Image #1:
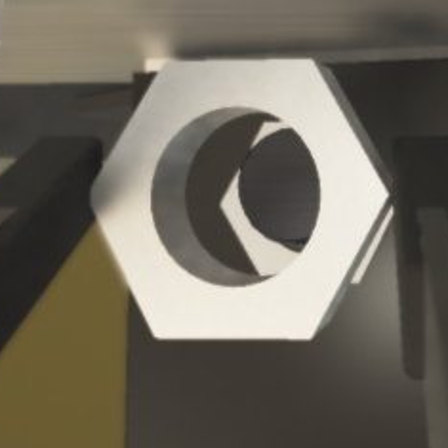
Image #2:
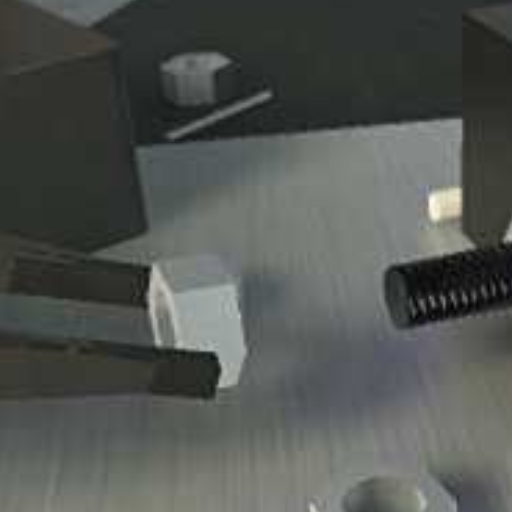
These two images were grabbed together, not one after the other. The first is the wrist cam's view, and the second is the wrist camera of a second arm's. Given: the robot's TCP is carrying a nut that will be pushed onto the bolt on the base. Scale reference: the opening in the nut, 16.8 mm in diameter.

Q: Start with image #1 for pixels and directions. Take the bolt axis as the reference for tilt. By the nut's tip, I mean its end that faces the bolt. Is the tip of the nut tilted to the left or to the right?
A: The tip is tilted to the right.

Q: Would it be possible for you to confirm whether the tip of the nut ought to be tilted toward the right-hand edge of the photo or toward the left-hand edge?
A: It ought to be tilted toward the left-hand edge.

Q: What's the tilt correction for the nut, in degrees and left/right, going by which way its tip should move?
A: 4.5° left

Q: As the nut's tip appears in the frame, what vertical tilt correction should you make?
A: Tip tilted down

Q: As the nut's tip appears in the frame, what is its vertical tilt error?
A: Tip tilted up

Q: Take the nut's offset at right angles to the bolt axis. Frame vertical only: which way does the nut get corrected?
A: Toward the top
